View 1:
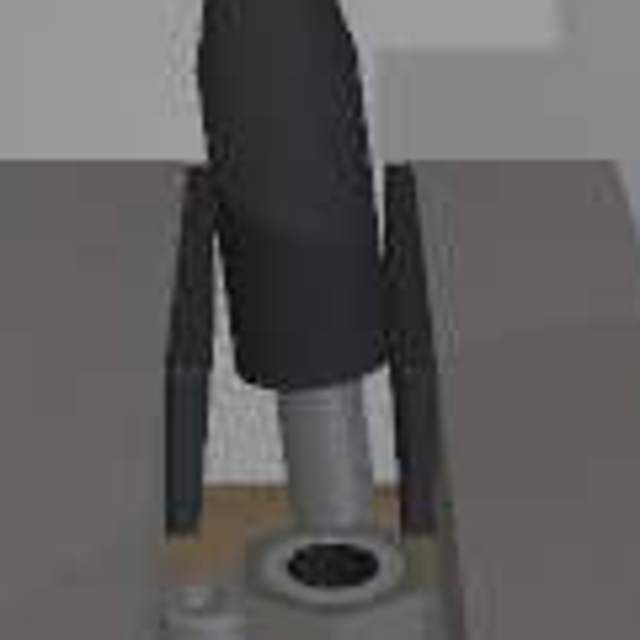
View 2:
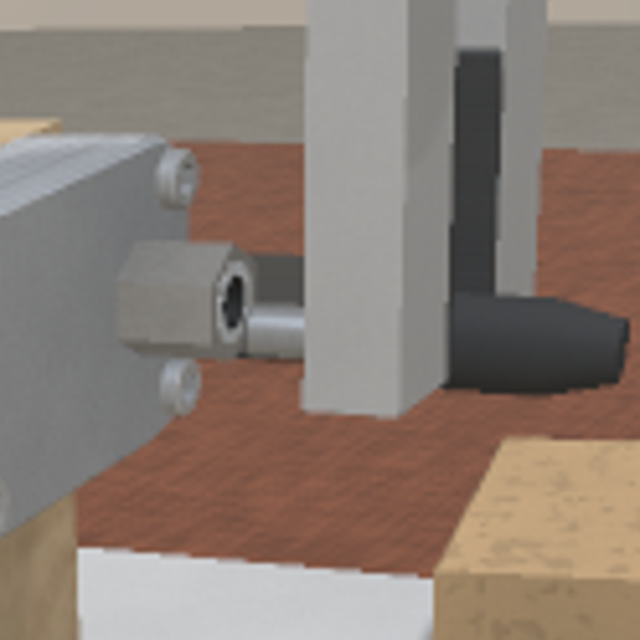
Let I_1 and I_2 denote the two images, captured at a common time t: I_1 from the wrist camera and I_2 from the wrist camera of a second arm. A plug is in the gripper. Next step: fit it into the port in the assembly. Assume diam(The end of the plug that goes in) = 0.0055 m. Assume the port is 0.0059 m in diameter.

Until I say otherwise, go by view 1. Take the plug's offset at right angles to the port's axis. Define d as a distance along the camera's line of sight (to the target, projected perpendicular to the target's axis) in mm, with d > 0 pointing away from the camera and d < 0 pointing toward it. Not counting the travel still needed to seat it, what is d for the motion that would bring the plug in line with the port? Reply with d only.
-2.8
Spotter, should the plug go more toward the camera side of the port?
Yes
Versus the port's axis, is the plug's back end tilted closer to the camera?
No
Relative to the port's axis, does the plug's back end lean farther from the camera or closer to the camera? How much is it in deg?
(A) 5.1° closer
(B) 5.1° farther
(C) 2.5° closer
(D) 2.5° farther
D
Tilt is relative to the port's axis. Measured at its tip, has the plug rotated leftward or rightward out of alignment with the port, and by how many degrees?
Rightward, 7.0°
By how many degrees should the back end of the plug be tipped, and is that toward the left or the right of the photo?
7.0°, toward the right.
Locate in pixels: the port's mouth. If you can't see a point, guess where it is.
[332, 566]
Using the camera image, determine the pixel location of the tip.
[335, 522]
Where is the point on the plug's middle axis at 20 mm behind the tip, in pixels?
[297, 221]
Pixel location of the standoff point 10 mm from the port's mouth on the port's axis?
[332, 417]
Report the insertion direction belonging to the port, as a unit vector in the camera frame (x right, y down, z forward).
[0.00, 0.98, 0.20]
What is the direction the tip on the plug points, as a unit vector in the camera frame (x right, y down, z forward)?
[0.12, 0.98, 0.16]
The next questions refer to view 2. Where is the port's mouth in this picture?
[233, 302]
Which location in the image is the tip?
[246, 329]
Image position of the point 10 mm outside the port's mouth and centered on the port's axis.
[324, 306]
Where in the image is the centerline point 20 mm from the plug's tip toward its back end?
[440, 340]
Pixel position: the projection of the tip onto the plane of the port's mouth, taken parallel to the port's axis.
[233, 328]
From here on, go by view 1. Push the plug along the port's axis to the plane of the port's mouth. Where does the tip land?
[335, 544]
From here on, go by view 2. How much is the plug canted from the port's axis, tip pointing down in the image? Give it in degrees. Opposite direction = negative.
-0.6
